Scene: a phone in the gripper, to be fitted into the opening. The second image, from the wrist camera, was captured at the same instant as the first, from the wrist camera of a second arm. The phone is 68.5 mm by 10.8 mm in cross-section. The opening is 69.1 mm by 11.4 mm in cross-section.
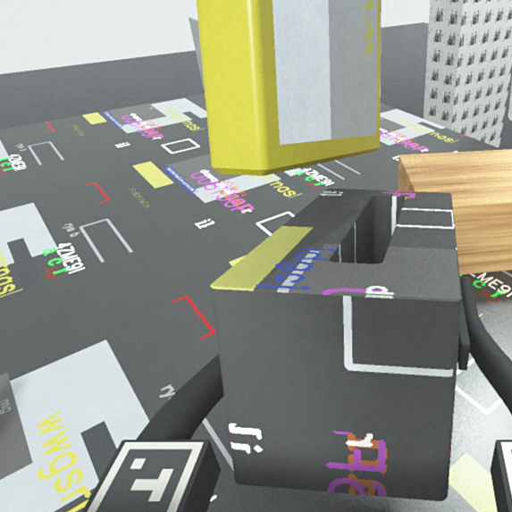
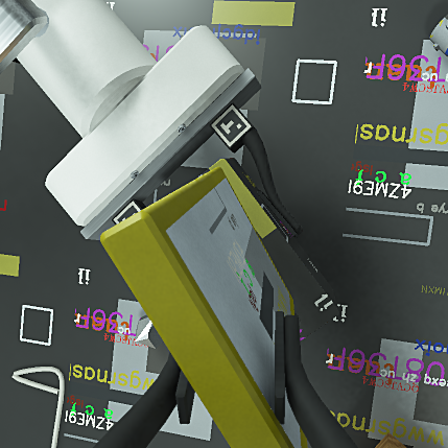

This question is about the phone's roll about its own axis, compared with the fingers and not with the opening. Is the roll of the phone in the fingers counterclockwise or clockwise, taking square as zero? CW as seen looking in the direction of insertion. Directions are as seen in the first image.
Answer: counterclockwise
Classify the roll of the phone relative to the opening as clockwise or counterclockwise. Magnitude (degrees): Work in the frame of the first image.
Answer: clockwise, 9°
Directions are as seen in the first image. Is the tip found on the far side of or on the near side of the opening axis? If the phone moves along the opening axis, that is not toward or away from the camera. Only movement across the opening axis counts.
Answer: near side
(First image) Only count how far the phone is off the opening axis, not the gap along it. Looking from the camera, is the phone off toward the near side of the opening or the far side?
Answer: Near side
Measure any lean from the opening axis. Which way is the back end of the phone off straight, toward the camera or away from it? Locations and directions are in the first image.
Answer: Away from the camera, by 2°.
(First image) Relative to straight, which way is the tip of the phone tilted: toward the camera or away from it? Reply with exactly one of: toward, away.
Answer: toward
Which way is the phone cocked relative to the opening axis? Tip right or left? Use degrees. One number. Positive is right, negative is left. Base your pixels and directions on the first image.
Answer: 0
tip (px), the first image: [318, 159]
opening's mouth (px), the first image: [376, 220]
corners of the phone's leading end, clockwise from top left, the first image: [218, 173], [349, 150], [376, 151], [262, 176]
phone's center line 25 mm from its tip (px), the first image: [315, 44]
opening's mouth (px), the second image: [249, 273]
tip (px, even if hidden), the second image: [248, 241]
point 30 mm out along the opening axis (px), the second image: [244, 288]
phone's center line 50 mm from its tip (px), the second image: [240, 268]
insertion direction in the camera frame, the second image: [0.03, -0.26, 0.96]
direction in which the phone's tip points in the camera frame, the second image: [0.00, -0.30, 0.96]
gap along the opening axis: 18.2 mm
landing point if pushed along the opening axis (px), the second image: [251, 235]
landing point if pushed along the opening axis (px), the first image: [321, 232]
